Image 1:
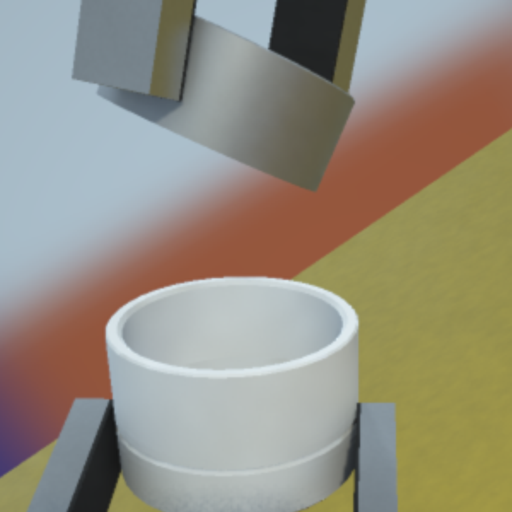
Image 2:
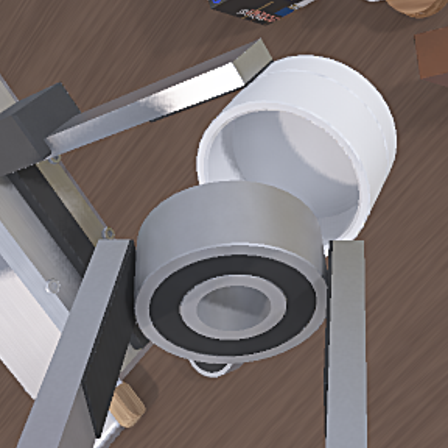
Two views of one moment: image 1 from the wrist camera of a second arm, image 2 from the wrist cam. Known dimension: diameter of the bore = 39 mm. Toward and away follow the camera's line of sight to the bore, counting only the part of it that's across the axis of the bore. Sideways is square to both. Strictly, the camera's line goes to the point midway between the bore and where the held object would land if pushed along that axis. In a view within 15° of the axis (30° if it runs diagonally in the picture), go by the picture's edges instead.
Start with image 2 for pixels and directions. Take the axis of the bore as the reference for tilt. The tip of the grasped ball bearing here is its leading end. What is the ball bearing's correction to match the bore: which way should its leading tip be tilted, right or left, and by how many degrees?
Right, 27.4 degrees
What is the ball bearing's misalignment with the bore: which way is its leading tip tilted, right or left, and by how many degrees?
Left, 27.4 degrees
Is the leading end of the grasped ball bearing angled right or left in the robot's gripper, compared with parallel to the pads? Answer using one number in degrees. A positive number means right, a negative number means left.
-8.0
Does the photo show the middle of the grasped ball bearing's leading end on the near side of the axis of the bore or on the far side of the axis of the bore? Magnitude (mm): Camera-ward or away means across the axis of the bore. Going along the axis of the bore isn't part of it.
Near side, 3 mm
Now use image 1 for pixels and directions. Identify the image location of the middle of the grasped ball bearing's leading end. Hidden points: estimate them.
x=209, y=143
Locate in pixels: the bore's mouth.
x=233, y=319
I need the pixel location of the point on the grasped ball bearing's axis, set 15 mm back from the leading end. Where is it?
x=244, y=57
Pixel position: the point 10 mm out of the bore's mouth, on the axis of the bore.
x=231, y=266
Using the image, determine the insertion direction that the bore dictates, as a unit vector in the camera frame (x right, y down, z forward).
[-0.02, 0.90, 0.43]
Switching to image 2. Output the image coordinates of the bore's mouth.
x=280, y=185
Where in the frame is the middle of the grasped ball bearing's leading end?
x=230, y=246
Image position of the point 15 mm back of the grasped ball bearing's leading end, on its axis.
x=233, y=303
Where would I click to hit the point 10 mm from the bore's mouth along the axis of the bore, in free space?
x=266, y=206
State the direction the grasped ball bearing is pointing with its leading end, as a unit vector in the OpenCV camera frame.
[-0.13, -0.71, 0.69]
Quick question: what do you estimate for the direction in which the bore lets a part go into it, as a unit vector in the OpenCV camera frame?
[0.28, -0.51, 0.81]
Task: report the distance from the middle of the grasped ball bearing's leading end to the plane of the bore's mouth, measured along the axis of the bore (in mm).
31 mm
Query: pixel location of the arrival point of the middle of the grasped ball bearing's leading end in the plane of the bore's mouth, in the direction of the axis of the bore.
x=281, y=174
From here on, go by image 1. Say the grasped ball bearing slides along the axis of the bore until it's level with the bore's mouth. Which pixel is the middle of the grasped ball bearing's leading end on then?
x=220, y=315
